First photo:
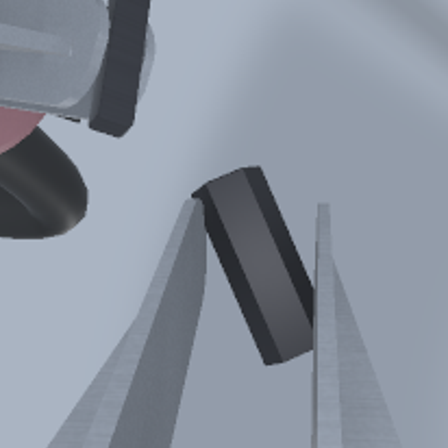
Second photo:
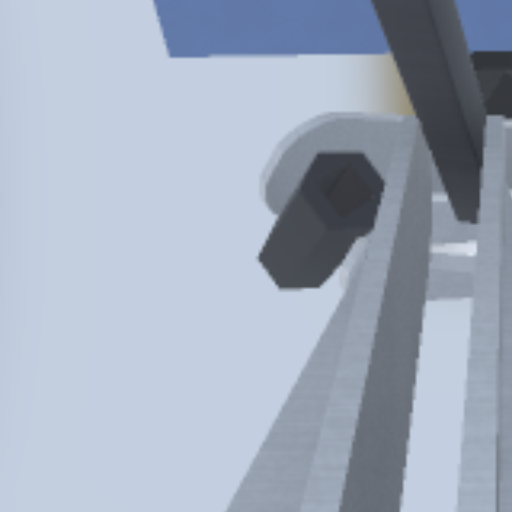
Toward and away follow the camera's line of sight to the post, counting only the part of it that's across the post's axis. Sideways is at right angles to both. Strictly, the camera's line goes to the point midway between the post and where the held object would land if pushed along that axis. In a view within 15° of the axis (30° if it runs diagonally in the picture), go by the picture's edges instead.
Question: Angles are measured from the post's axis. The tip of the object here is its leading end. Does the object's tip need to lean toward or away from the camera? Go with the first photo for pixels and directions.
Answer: It needs to lean away from the camera.
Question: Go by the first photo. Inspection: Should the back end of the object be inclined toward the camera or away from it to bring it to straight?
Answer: The back end should be inclined 13° toward the camera.
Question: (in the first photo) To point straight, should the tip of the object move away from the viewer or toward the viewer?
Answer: away
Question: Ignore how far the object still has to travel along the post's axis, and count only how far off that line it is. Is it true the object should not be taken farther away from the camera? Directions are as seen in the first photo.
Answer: Yes
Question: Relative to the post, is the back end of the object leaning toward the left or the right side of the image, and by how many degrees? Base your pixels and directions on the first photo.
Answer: Toward the right side, 29 degrees
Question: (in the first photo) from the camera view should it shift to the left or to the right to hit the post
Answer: to the left
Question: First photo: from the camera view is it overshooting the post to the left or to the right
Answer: to the right
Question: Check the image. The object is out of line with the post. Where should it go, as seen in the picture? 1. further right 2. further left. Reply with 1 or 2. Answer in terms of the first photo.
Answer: 2
